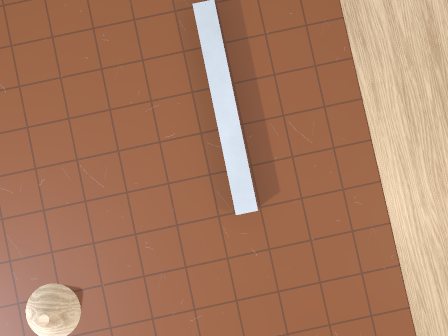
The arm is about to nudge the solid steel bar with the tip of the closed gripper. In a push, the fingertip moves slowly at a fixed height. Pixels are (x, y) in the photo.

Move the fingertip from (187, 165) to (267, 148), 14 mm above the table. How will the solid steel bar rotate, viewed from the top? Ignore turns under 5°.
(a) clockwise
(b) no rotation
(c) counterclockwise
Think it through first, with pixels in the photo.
In the photo, it goes mostly right.
The center of mass is at (224, 107).
The push's line passes below the center of mass.
Pushing right, below the center of mass, turns it counterclockwise.
Answer: c
